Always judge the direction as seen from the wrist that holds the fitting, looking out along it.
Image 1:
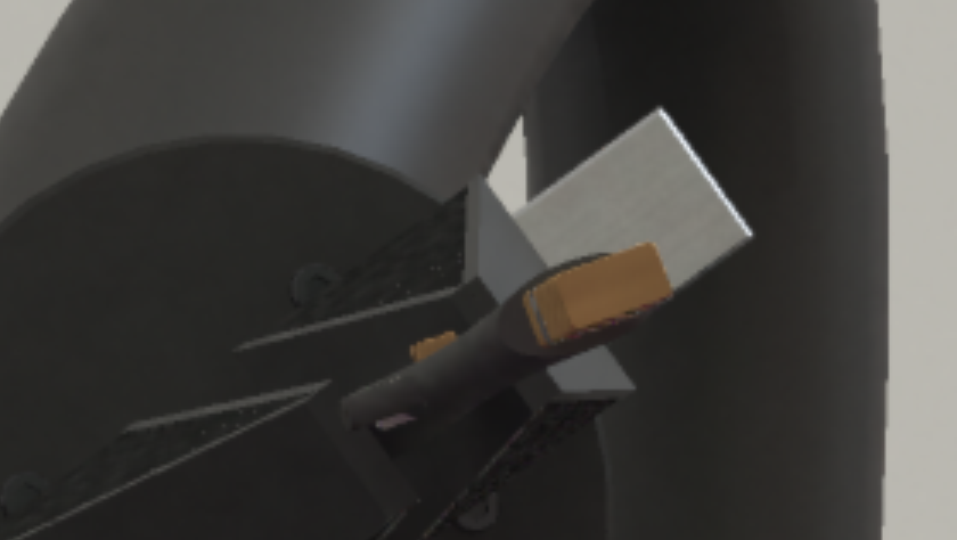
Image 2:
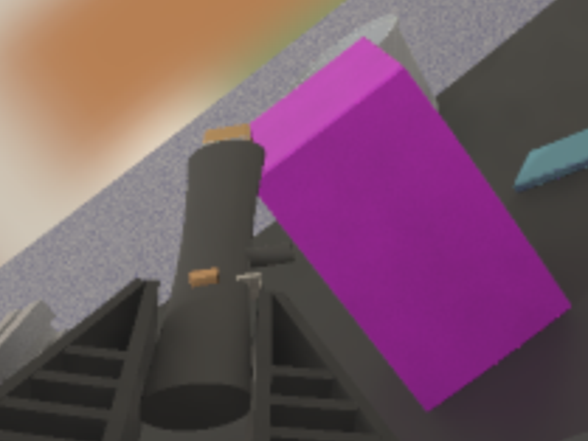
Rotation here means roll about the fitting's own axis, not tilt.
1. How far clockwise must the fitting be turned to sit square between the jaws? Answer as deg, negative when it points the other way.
16
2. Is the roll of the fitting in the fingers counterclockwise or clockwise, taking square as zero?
counterclockwise
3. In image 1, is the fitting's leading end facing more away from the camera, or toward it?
toward
